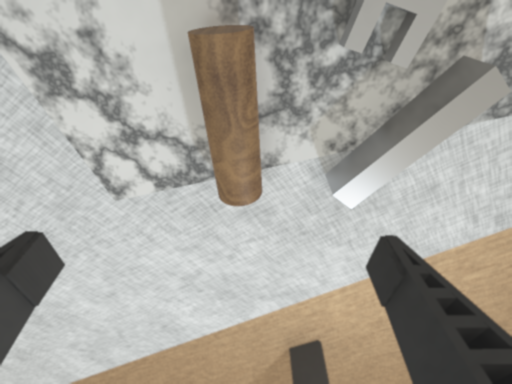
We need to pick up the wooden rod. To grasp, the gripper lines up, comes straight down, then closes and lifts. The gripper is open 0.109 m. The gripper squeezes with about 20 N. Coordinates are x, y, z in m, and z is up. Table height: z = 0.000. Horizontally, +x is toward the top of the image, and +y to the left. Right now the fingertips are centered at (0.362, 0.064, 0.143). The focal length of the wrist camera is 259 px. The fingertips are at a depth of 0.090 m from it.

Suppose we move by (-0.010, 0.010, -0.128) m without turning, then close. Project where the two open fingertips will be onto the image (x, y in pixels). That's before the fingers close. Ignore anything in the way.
(149, 121) and (293, 125)

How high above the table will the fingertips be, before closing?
0.015 m

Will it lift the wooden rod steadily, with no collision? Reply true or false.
true
